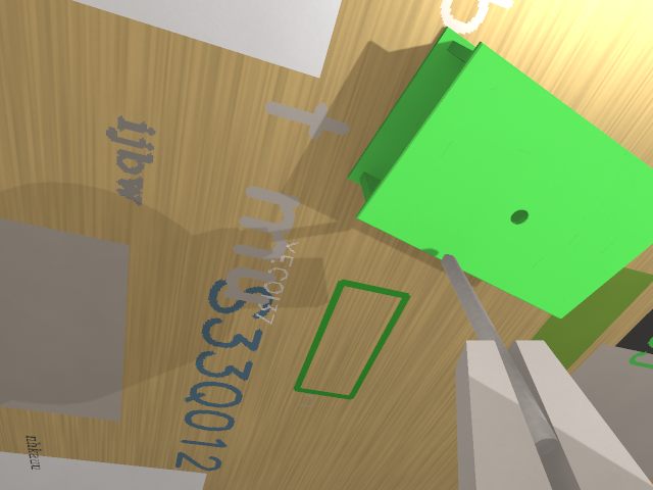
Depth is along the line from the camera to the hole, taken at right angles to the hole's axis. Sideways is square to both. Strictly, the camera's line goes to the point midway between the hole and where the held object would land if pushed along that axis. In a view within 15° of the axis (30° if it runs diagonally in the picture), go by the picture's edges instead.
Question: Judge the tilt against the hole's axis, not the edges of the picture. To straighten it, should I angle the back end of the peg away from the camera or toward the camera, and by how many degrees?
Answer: Away from the camera, 7 degrees

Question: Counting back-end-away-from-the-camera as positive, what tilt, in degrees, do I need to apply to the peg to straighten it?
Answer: 7 degrees

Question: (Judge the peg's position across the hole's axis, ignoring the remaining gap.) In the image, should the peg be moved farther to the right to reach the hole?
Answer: Yes
